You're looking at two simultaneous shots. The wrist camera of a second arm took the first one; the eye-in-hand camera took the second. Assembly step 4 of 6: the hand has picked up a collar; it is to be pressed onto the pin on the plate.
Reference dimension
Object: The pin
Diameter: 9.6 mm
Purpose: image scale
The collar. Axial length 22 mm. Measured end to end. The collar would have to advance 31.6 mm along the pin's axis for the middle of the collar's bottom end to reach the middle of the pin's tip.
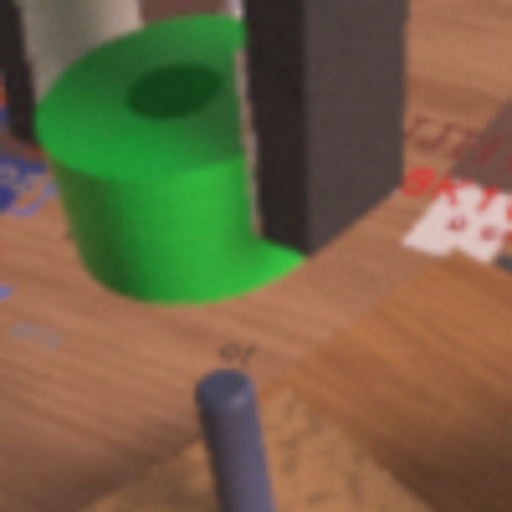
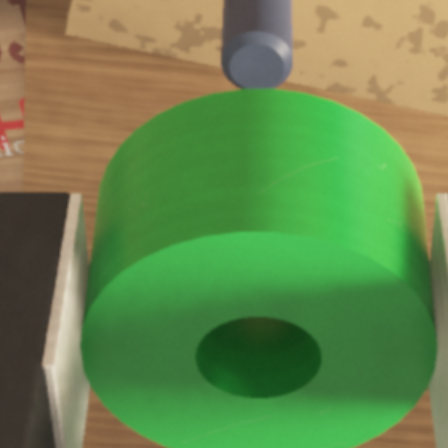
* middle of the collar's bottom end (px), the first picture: (203, 216)
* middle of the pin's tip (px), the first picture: (223, 384)
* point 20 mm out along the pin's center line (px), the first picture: (204, 284)
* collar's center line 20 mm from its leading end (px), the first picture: (176, 100)
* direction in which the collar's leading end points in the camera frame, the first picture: [0.13, 0.67, 0.73]
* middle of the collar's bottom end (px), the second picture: (260, 214)
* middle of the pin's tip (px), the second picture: (256, 67)
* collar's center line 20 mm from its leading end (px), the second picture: (258, 347)
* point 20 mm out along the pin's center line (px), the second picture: (255, 162)
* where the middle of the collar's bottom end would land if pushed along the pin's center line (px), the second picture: (261, 56)
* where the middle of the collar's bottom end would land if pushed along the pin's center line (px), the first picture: (232, 379)
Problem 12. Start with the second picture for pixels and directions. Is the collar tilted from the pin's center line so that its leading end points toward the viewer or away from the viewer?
toward
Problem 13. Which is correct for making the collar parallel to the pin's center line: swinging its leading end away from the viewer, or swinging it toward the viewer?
away
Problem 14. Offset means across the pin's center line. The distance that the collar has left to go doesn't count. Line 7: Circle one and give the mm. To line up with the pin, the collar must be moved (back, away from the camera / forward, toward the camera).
Back, away from the camera, 1.6 mm
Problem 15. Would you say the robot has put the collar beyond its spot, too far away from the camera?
No
